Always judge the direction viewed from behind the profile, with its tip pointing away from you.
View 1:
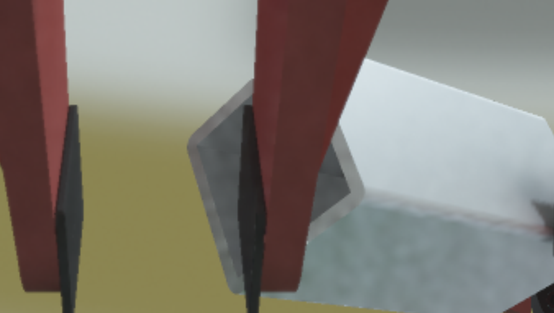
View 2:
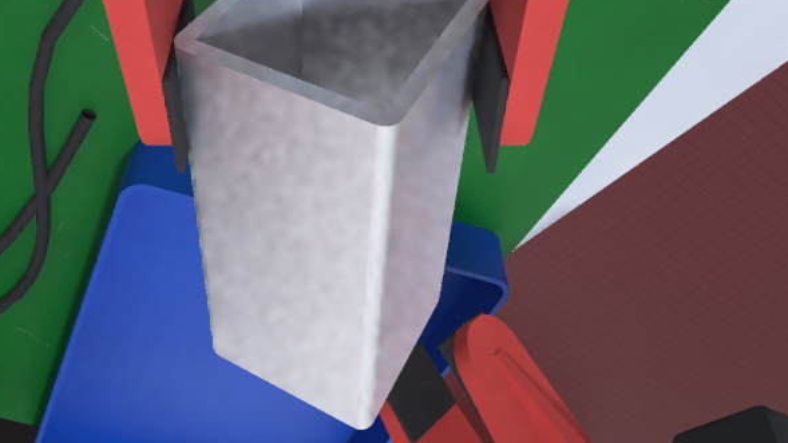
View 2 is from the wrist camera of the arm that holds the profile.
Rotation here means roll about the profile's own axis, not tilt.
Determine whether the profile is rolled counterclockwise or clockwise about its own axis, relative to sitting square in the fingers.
Clockwise
